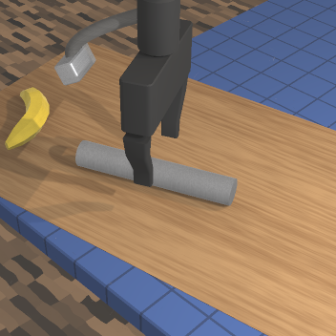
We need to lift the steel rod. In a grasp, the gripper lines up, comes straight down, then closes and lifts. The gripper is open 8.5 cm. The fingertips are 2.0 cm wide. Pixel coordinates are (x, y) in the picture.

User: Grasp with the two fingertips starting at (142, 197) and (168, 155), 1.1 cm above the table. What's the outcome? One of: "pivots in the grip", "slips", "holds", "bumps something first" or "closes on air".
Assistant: holds
